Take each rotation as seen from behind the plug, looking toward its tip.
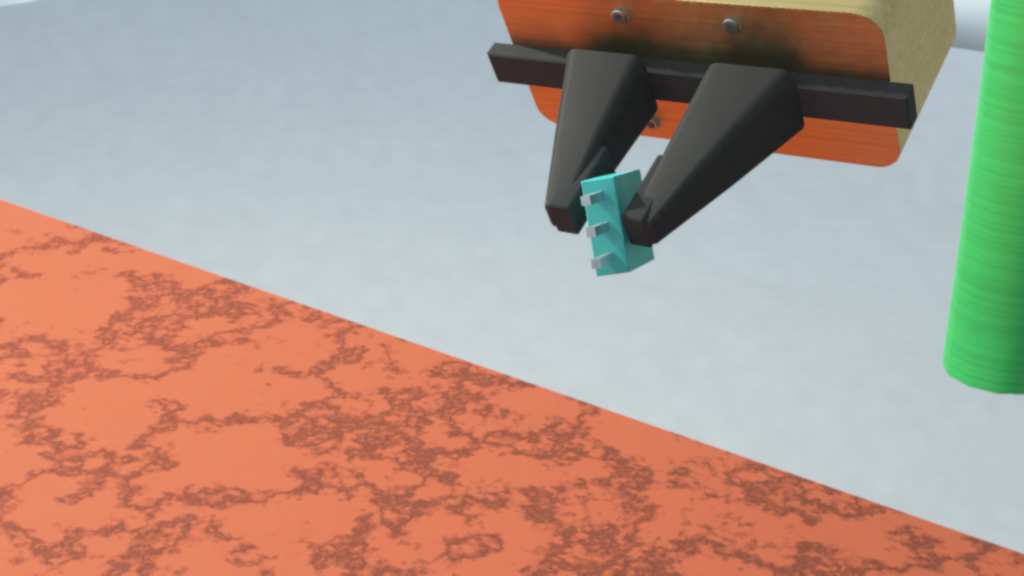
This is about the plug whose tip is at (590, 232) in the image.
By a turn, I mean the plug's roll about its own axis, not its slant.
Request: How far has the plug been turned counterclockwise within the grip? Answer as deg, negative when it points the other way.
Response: -15.4
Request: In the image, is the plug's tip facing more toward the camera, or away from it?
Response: Toward
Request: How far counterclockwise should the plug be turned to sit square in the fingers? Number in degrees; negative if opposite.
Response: +15.4
